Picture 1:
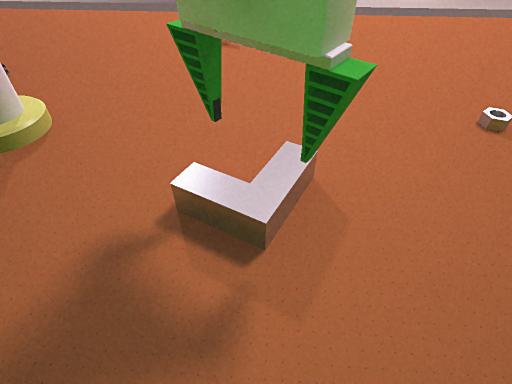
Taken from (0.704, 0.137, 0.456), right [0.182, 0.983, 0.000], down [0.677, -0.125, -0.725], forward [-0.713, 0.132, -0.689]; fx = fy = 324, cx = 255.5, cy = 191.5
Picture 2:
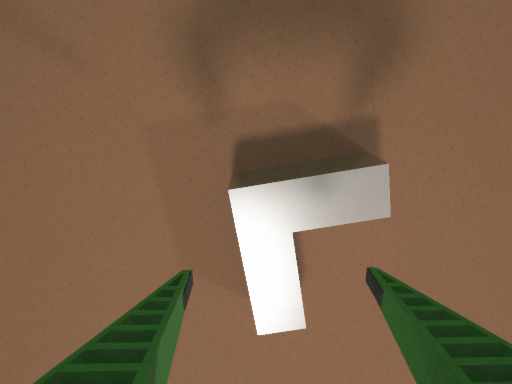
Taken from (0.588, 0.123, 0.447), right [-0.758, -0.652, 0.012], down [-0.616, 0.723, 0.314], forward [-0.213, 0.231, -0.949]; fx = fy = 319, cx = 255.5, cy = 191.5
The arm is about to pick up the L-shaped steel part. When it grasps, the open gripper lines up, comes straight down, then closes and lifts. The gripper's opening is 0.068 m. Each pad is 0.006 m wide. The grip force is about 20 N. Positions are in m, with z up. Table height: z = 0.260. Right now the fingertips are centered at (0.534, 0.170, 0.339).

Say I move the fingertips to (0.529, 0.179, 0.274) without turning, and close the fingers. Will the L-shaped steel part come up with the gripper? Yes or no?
Yes
